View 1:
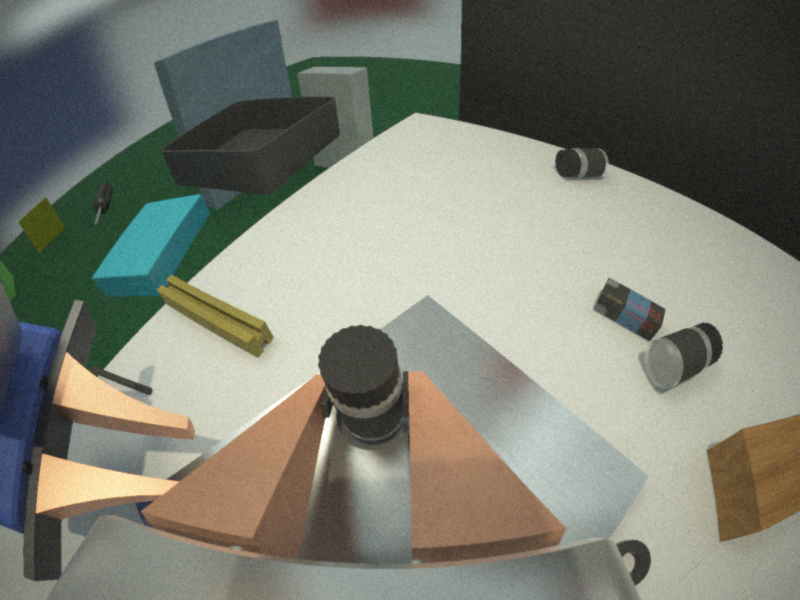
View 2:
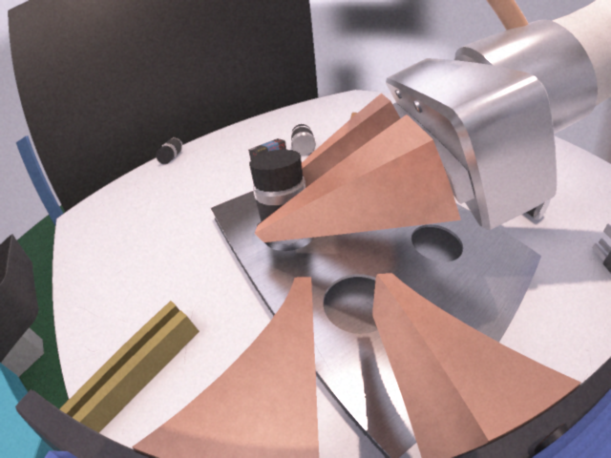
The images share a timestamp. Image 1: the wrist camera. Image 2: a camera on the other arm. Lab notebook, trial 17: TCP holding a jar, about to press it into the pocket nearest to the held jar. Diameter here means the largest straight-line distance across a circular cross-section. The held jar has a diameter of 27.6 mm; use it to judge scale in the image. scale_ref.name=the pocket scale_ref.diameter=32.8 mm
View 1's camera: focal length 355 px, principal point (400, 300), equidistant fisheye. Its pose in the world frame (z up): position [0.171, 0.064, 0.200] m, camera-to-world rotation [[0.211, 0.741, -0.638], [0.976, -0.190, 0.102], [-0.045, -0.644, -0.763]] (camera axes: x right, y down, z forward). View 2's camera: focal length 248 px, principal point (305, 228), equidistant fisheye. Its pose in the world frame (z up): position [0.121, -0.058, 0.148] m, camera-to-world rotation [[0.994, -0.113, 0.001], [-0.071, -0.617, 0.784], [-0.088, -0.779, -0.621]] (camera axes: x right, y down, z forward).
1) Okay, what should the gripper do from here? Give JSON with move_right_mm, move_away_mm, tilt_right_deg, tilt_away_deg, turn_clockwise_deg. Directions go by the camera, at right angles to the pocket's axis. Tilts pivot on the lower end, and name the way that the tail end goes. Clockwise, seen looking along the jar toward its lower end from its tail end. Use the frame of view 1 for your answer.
{"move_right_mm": -0.4, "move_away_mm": -1.1, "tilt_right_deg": 0, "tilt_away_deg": 0, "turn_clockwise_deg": 0}
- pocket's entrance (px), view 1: (372, 414)
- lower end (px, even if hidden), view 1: (373, 412)
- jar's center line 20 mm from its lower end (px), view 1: (367, 393)
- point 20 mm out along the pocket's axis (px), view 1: (367, 396)
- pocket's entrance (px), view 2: (288, 232)
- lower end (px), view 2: (286, 231)
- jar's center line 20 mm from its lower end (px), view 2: (282, 204)
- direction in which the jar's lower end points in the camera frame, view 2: [0.09, 0.78, 0.62]
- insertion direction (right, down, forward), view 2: [0.09, 0.78, 0.62]
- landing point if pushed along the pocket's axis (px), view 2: (286, 232)
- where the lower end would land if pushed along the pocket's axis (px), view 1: (373, 412)
